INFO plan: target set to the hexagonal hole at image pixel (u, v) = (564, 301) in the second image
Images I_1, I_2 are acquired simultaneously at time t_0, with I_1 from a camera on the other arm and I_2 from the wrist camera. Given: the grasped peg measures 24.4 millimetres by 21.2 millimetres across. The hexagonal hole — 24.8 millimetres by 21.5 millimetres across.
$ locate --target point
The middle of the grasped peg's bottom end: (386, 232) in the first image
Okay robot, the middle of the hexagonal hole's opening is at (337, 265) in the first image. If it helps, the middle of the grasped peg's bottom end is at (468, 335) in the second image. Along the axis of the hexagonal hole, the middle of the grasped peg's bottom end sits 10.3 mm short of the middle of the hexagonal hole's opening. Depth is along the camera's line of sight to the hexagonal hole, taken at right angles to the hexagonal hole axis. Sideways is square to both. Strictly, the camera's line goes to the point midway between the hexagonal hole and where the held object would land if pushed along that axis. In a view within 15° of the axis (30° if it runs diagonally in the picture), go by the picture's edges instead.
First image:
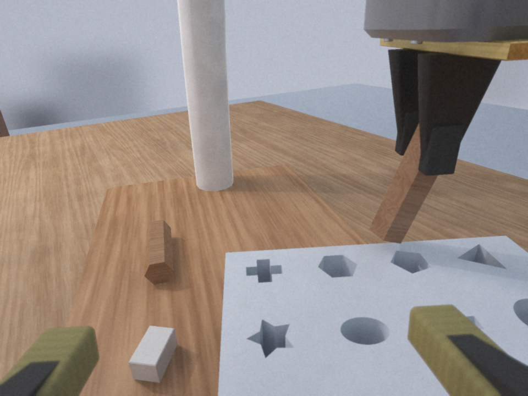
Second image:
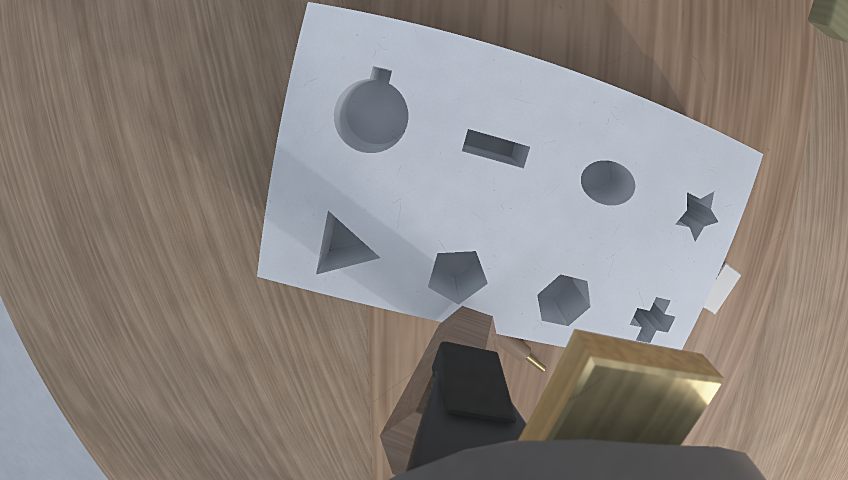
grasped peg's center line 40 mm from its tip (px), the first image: (412, 179)
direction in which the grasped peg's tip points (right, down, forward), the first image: [-0.22, 0.84, 0.49]
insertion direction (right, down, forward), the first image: [0.03, 0.89, 0.45]
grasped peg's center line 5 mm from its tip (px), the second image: (467, 340)
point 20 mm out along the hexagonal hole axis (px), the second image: (579, 325)
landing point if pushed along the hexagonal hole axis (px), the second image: (466, 321)
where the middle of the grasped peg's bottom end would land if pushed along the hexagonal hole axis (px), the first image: (384, 245)
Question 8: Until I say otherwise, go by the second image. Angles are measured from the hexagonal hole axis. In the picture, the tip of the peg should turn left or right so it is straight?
left
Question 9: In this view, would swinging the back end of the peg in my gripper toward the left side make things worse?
Yes
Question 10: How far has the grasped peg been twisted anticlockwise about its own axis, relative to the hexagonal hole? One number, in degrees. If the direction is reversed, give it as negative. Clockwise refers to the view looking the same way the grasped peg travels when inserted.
-1
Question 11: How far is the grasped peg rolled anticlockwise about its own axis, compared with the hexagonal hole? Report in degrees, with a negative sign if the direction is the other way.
-1
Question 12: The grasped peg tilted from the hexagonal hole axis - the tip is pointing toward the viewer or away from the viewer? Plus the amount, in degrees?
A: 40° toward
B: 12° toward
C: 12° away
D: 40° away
C
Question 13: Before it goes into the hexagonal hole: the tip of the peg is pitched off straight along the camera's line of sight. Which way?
Away from the lens
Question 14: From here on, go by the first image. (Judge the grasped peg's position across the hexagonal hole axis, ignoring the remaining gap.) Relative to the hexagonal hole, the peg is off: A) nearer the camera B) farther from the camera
B
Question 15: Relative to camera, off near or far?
Far
